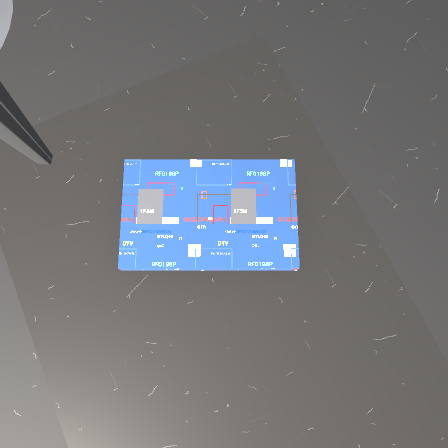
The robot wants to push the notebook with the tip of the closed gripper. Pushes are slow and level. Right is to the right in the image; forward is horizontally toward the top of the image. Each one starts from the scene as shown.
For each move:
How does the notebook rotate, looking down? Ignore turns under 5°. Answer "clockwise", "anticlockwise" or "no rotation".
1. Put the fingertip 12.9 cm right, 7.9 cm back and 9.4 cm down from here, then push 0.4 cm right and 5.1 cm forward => anticlockwise
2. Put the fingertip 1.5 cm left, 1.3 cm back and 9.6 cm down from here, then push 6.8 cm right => no rotation
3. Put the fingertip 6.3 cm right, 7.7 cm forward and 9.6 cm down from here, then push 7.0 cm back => anticlockwise
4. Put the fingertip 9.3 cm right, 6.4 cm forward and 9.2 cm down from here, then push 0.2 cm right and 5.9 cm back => no rotation
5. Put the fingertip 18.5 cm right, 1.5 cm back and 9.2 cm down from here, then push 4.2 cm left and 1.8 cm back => clockwise
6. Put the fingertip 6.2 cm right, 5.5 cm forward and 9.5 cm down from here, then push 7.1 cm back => anticlockwise
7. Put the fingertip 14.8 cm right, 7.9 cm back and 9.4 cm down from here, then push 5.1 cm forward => anticlockwise
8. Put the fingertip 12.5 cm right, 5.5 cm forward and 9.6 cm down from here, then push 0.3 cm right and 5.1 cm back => clockwise
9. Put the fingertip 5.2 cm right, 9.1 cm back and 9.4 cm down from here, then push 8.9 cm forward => clockwise
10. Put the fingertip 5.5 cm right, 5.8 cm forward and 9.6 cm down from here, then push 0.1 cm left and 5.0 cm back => anticlockwise
